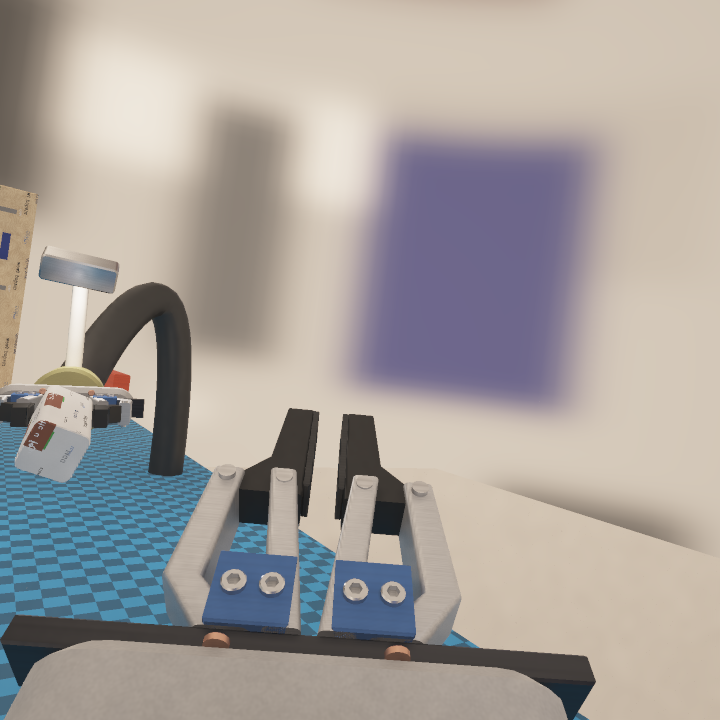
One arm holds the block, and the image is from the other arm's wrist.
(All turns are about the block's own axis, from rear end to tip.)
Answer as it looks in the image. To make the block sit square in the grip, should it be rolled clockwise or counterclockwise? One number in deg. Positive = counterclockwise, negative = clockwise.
+23

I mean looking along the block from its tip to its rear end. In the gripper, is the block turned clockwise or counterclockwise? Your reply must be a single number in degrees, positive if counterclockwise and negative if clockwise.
-23

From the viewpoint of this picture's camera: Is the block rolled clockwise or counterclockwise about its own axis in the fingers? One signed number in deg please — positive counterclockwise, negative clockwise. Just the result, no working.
-23
